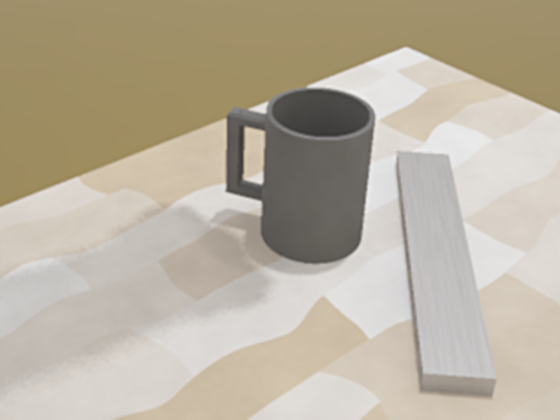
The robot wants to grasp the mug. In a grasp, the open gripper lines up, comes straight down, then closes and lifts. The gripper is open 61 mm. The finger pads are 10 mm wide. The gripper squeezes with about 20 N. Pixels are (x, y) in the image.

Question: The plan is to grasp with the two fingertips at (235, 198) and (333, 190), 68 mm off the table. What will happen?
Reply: The fingers miss it, and close on air.
